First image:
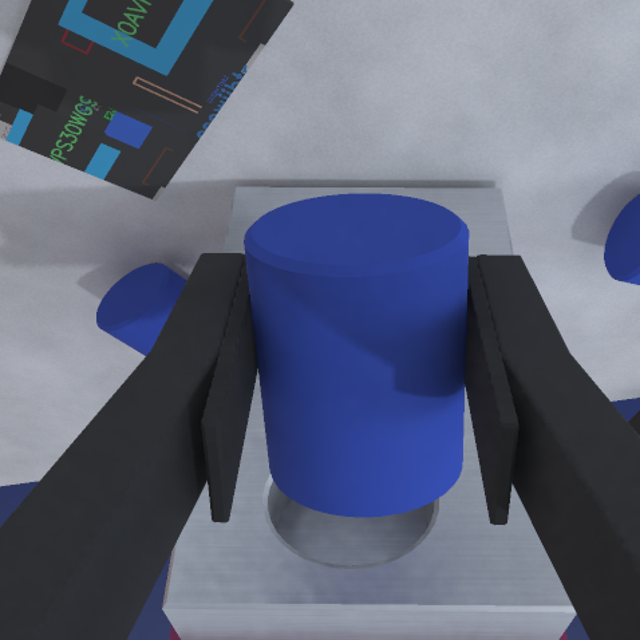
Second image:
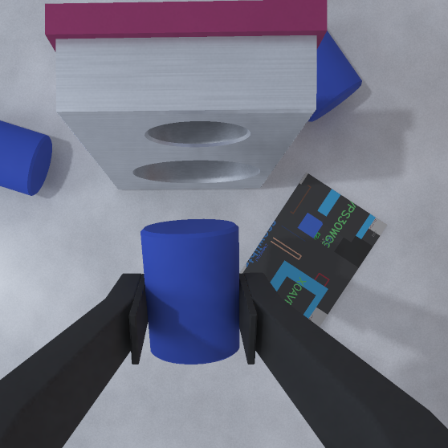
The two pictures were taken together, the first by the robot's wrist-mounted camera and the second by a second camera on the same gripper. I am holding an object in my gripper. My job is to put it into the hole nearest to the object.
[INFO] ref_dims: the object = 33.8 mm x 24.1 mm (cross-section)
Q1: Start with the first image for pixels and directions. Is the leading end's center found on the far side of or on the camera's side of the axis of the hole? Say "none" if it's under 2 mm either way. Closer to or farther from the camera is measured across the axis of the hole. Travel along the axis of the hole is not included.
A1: Camera's side
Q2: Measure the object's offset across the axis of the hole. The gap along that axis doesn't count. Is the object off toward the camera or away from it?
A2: toward
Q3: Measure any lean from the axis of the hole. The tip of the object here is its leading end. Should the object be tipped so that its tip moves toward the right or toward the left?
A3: Its tip should move toward the left.
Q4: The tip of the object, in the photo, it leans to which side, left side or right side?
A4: right
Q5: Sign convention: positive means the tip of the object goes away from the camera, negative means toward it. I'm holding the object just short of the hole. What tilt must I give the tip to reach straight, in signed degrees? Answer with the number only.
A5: 20.3
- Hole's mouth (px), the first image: (350, 497)
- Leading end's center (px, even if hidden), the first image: (366, 464)
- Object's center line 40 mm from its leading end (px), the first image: (357, 270)
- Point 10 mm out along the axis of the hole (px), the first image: (350, 477)
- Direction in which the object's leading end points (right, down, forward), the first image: [0.04, 0.91, 0.41]
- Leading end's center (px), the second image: (189, 226)
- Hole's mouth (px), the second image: (197, 135)
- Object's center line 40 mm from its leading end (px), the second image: (194, 331)
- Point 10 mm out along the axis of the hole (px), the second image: (197, 163)
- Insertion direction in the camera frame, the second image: [0.00, -1.00, -0.01]
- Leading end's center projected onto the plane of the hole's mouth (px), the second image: (189, 128)
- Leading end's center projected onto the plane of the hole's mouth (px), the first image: (364, 533)
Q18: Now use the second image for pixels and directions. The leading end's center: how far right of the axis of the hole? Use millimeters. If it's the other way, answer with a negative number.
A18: -2.9
